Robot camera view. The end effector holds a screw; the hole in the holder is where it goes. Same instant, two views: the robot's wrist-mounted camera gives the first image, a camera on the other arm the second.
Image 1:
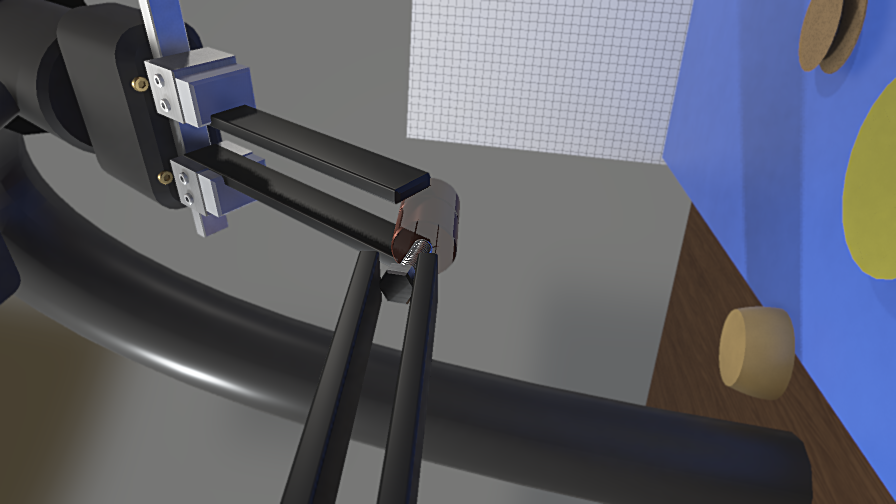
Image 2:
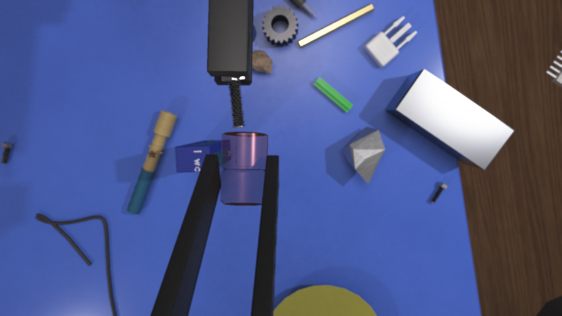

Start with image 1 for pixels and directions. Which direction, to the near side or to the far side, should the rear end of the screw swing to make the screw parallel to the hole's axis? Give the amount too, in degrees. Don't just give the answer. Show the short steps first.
Tip at [423, 247]
20 mm back along its center line: [396, 288]
If it were straight, that would be at [415, 298]
The difference has a component of 5.9 px to the near side
At about 3.77 px/mm, that's 5.9 / 3.77 = 1.6 mm
Its rear end leans asin(1.6 / 20) = 5° that way, so its tip points to the far side
Final answer: Far side, 5 deg

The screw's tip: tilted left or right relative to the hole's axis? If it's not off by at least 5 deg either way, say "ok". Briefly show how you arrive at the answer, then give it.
Tip at [423, 247]
20 mm back along its center line: [396, 288]
If it were straight, that would be at [415, 298]
The difference has a component of 19.9 px left
At about 4.74 px/mm, that's 19.9 / 4.74 = 4.2 mm
Its rear end leans asin(4.2 / 20) = 12° that way, so its tip points right
Final answer: Right

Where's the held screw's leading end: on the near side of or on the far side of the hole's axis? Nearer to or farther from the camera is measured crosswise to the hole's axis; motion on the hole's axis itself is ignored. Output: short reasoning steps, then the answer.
Image 1: tip at [423, 247], hole at [423, 249]
Image 2: tip at [239, 126], hole at [245, 134]
Let g be the gap along the axis, d the offset away from image 1's camera, and s the offset to the right in image 1
s ≈ -0.2 mm
In image 1 it looks -0.4 mm out along the axis: 0.55 g + 0.84 d = -0.4
In image 2 it looks 2.6 mm out along the axis: 0.99 g + 0.03 d - 0.1 s = 2.6
Solving: g = 2.7 mm, d = -2.2 mm
Final answer: Near side
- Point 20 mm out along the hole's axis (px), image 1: [416, 299]
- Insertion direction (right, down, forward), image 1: [0.05, -0.54, 0.84]
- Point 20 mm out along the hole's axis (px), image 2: [246, 78]
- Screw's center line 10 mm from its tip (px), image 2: [235, 98]
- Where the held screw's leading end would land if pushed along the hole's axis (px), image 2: [238, 134]
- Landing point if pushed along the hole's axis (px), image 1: [424, 242]
